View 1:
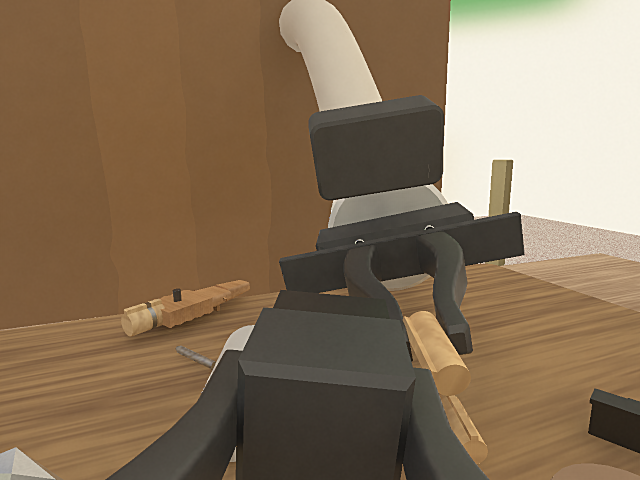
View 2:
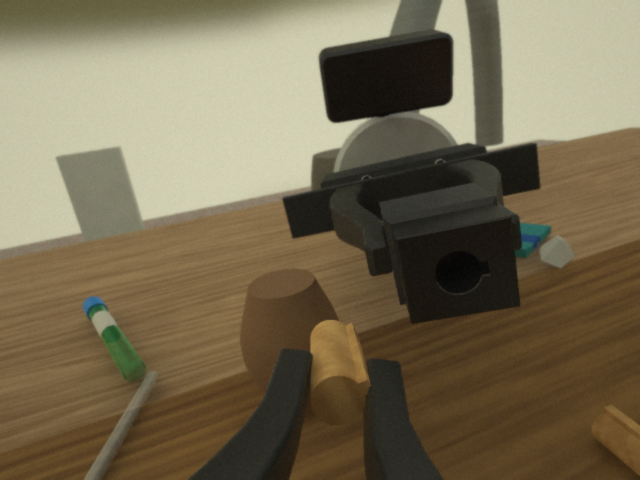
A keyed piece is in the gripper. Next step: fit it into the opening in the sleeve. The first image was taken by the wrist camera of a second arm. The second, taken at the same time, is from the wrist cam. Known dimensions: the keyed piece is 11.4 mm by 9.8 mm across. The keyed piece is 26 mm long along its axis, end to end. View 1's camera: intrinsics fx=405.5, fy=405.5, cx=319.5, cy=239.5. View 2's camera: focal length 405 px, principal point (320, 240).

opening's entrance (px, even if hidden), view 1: (329, 335)
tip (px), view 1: (452, 380)
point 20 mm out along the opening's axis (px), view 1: (331, 302)
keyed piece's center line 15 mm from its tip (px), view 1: (433, 345)
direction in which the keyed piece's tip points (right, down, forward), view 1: [0.07, 0.35, -0.94]
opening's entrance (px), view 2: (459, 273)
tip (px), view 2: (330, 338)
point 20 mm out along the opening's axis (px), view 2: (485, 314)
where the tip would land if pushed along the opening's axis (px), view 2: (330, 335)
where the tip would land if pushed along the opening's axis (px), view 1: (453, 384)

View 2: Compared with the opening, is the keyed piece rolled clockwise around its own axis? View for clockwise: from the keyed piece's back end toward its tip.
no

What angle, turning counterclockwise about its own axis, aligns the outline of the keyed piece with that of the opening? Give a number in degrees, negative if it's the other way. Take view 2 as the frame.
-14

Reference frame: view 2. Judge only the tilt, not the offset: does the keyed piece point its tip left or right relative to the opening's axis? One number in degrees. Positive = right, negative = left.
-8

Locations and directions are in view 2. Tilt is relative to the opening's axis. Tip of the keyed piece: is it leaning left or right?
Left.

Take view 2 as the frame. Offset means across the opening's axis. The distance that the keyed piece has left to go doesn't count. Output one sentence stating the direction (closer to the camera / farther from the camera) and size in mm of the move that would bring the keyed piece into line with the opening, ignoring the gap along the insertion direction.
Move it 10.6 mm closer to the camera.

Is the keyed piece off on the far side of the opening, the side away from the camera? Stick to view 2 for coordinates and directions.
Yes

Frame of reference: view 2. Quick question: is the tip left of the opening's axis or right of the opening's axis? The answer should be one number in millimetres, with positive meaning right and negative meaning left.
-32.4

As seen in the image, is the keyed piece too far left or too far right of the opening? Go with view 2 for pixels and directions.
Too far left

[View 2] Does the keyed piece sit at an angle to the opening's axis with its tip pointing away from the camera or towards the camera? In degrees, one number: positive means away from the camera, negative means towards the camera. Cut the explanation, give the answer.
+5

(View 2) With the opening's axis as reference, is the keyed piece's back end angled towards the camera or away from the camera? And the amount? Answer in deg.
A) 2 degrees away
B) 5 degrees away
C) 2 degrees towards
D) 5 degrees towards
D

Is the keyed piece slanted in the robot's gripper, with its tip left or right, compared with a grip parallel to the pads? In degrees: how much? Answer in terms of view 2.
7 degrees left
